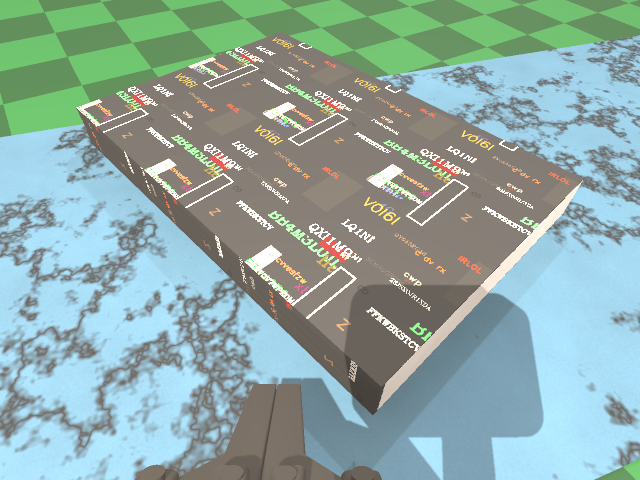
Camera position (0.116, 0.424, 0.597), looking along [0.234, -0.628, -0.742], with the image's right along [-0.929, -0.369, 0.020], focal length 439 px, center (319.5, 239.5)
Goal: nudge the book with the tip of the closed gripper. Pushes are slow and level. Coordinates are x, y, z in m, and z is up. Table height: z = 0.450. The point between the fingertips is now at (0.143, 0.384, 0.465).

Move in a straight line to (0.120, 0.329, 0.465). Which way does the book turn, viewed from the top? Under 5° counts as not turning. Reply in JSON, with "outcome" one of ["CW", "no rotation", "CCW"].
{"outcome": "CCW"}

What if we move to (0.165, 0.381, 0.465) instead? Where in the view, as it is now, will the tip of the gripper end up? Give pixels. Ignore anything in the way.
(216, 385)

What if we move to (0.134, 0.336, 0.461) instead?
(356, 312)
